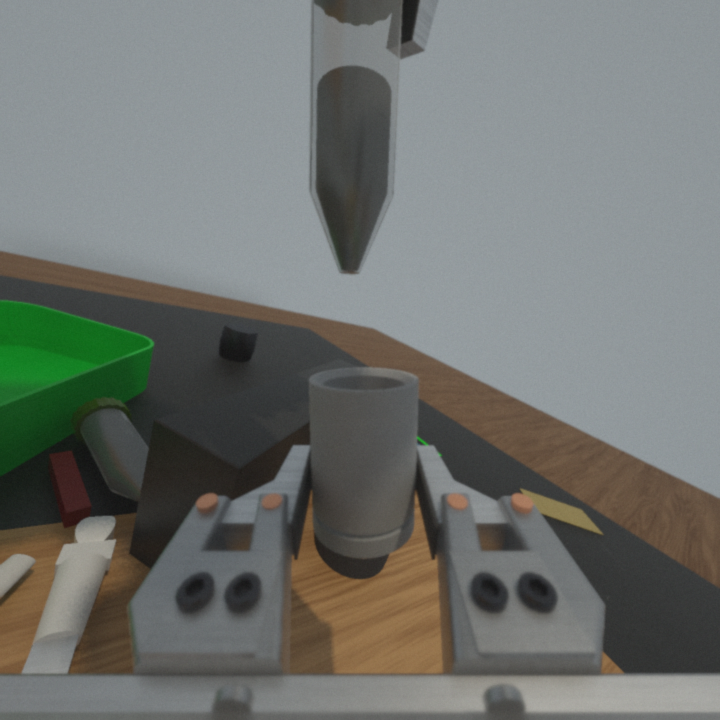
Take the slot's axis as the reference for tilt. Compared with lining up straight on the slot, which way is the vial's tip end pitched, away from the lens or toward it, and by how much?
Toward the lens, 2°
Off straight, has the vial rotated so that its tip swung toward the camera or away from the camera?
Toward the camera
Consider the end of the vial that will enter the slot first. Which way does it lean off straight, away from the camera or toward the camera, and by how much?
Toward the camera, 2°
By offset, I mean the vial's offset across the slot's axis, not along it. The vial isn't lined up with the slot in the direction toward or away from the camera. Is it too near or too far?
Too far
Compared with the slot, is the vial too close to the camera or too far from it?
Too far
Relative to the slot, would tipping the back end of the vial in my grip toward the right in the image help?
No
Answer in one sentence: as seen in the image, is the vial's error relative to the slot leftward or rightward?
Its error is leftward.
